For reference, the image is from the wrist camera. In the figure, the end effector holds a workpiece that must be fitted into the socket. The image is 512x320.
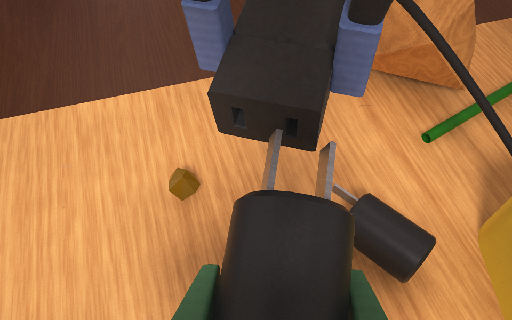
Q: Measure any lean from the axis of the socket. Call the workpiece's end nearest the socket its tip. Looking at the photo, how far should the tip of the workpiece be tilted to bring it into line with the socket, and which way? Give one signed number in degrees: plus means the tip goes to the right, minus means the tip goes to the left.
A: 7°
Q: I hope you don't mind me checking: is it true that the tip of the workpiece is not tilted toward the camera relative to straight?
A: No
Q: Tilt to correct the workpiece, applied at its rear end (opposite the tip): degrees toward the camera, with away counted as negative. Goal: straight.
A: 6°
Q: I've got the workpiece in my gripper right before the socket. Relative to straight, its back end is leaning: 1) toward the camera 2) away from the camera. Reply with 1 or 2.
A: 2
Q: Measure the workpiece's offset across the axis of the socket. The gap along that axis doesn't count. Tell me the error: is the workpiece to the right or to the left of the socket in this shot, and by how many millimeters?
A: To the right, 10 millimeters
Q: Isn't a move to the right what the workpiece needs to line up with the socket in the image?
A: No
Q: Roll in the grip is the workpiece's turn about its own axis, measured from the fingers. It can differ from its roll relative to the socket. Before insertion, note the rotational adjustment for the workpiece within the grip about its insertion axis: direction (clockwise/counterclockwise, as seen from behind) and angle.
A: Counterclockwise, 16°
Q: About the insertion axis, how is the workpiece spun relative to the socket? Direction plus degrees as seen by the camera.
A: CW 18°
